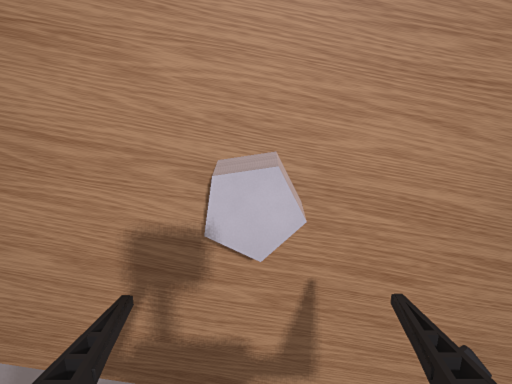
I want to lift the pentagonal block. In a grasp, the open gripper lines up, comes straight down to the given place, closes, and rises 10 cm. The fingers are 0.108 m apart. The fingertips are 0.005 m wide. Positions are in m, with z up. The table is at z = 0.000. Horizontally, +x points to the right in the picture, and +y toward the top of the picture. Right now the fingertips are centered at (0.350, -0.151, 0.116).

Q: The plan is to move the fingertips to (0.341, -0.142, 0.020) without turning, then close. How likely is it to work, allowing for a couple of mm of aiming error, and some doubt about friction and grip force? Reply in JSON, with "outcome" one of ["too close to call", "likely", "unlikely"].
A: {"outcome": "likely"}

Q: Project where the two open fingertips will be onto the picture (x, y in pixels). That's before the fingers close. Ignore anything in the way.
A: (161, 199) and (331, 198)

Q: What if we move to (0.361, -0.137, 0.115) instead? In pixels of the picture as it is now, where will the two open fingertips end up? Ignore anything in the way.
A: (155, 269) and (419, 267)

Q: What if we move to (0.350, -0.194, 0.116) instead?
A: (141, 379) and (379, 378)

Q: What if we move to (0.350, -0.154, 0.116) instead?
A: (134, 305) and (389, 304)

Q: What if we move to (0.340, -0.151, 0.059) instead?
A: (144, 240) and (340, 238)

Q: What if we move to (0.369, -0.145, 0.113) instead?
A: (178, 282) and (434, 281)

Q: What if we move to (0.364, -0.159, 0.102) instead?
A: (174, 296) and (411, 294)
